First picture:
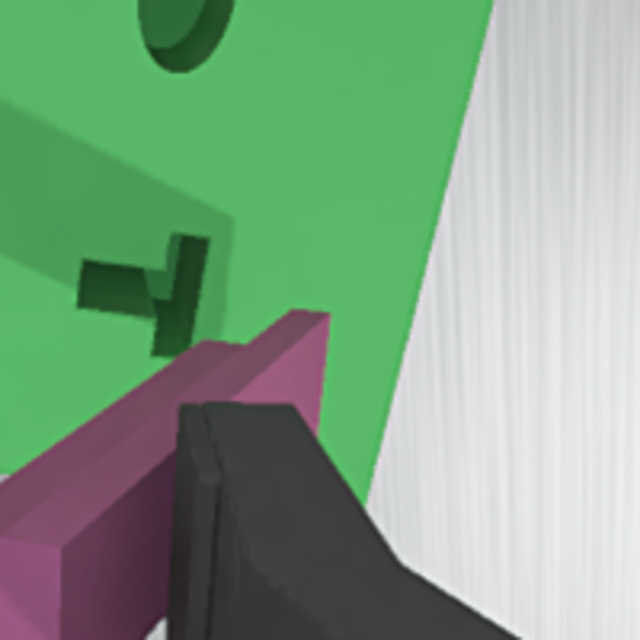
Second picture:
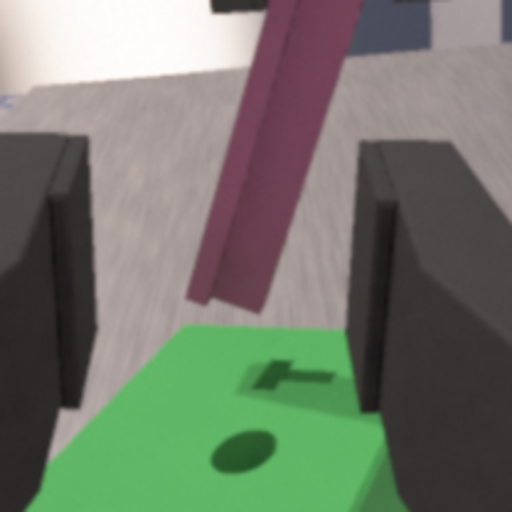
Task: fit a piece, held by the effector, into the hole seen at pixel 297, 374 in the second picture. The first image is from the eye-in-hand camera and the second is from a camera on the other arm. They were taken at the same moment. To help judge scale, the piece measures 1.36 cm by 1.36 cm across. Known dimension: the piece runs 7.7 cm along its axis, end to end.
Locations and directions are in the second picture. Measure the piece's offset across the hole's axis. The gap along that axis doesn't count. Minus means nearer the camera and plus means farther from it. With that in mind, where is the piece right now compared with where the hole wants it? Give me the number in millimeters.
+7 mm
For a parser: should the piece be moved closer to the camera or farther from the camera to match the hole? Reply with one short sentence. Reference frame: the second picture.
It should be moved closer to the camera.
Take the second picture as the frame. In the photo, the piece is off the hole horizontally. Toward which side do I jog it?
The right side
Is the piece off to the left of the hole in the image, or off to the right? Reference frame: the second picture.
It's off to the left.
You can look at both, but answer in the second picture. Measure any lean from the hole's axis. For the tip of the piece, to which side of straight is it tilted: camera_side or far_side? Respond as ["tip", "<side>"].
["tip", "far_side"]
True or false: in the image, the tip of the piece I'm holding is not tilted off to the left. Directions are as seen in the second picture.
False
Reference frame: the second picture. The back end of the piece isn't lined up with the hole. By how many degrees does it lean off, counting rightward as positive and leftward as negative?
+21°
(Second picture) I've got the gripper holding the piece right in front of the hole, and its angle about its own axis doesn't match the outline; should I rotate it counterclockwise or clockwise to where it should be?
Rotate it 7° clockwise.
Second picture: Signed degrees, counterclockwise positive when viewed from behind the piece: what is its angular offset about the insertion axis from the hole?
+7
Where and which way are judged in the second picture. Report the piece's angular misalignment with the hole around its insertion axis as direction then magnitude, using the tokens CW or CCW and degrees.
CCW 7
